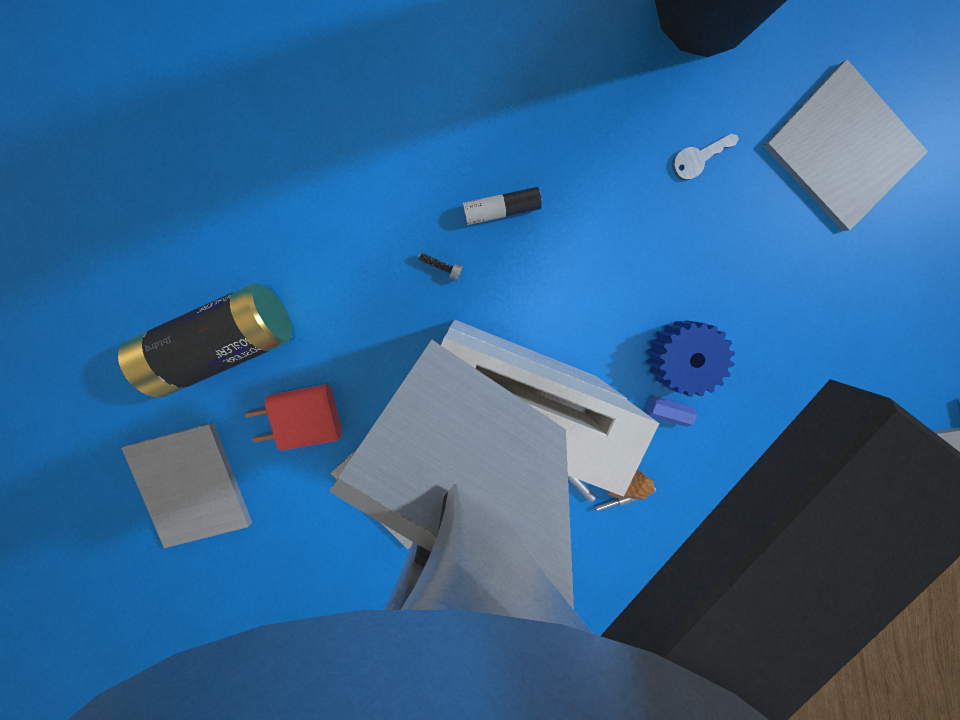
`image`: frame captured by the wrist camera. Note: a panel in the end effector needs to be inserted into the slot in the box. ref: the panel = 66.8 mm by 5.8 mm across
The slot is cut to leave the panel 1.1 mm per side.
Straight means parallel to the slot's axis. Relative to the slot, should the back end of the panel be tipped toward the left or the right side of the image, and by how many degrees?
Toward the right side, 9 degrees
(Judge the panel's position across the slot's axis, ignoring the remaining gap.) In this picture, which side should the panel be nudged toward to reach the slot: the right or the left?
It should be nudged toward the right.
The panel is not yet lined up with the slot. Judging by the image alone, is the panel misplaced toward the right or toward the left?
Toward the left
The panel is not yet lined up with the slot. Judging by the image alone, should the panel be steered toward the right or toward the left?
Toward the right
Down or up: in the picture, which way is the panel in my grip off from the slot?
up
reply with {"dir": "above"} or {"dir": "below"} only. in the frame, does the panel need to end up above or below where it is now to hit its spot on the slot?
{"dir": "below"}
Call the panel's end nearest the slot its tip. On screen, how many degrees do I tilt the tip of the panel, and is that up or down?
16°, down
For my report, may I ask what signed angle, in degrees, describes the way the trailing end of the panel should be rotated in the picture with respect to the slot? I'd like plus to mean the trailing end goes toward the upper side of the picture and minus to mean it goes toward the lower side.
+16°
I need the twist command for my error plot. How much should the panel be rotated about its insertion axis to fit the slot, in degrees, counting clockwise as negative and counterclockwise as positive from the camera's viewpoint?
13°
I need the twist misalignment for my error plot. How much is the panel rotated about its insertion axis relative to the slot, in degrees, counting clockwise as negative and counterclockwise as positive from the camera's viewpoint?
-13°
